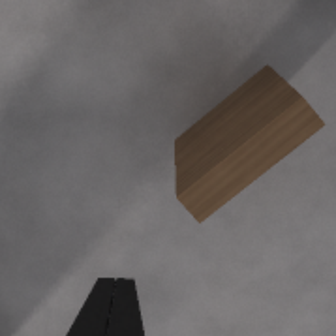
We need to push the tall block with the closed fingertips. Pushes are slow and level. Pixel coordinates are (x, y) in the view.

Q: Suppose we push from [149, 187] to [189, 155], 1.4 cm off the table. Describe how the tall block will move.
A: It slides along with almost no turn.
